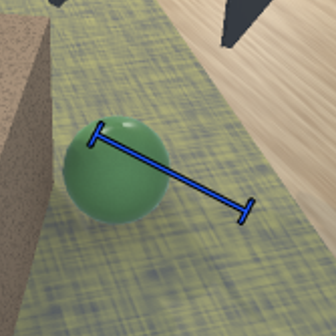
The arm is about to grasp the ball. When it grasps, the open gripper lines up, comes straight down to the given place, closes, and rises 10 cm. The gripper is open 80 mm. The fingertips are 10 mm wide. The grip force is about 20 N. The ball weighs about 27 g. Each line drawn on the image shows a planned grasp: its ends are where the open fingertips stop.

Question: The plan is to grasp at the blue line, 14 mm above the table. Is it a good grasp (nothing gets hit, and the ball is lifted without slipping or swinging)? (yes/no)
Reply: no
